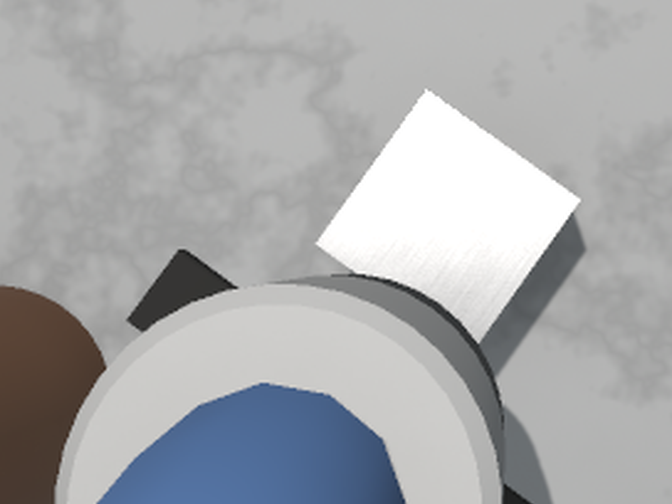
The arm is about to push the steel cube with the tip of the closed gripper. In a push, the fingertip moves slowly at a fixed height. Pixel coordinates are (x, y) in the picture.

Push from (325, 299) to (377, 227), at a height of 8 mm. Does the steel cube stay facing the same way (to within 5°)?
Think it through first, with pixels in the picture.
In the picture, it goes mostly up.
The center of mass is at (453, 223).
The push's line passes left of the center of mass.
Pushing up, left of the center of mass, turns it clockwise.
Answer: No.
